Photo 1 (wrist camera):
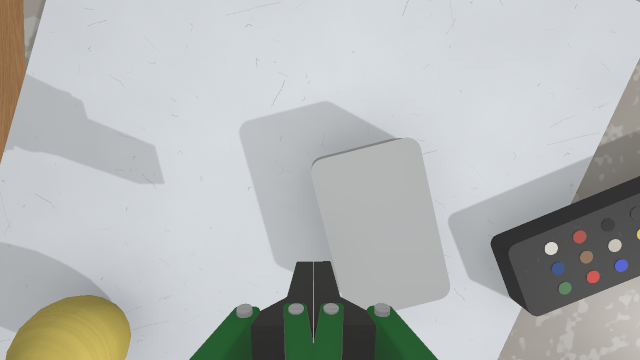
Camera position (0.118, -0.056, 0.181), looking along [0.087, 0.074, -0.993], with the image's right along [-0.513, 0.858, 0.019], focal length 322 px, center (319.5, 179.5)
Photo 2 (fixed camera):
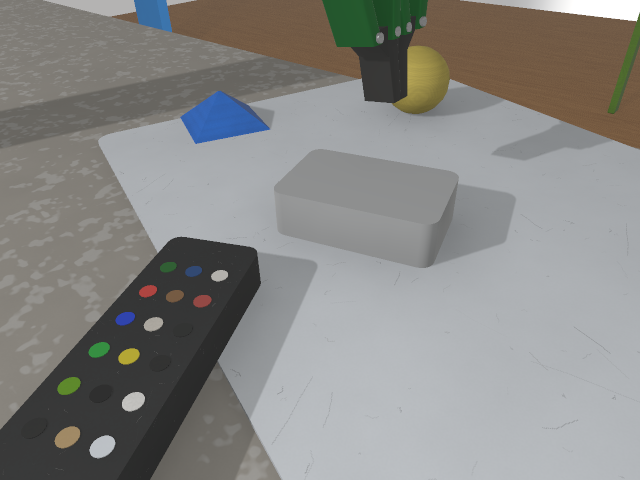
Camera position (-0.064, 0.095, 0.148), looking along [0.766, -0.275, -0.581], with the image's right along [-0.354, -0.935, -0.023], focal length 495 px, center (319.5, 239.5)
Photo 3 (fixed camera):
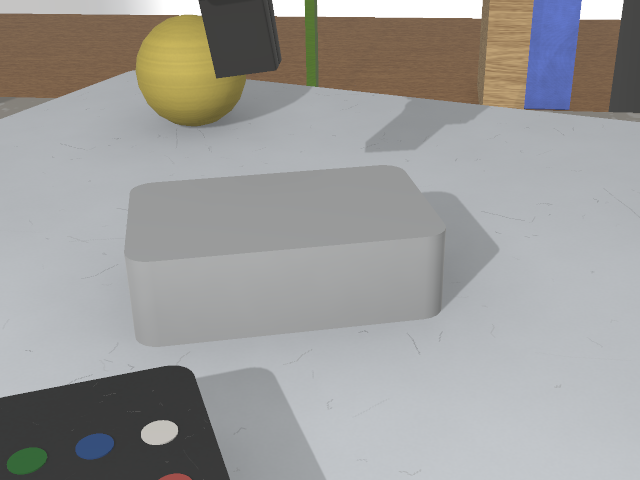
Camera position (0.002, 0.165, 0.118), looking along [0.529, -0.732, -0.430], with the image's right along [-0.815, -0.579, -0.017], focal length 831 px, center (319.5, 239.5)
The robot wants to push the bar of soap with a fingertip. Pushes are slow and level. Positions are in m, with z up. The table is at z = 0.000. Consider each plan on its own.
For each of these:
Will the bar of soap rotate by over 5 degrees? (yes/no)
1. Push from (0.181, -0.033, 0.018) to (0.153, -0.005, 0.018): yes
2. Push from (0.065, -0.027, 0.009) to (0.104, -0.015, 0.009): no
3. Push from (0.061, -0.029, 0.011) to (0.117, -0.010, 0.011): no
